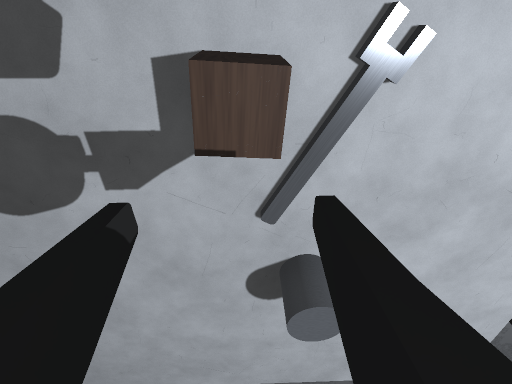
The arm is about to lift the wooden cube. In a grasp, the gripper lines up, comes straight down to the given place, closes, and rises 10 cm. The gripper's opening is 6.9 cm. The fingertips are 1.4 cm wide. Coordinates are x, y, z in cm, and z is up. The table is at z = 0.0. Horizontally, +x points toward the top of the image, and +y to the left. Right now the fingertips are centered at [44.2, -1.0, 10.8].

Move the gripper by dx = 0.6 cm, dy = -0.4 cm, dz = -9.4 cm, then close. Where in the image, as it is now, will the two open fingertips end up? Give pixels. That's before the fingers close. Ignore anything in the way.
[186, 123] and [289, 120]

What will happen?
It's held firmly, and lifts cleanly.

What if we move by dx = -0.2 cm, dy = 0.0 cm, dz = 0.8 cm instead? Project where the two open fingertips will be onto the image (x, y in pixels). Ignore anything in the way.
[128, 235] and [317, 228]
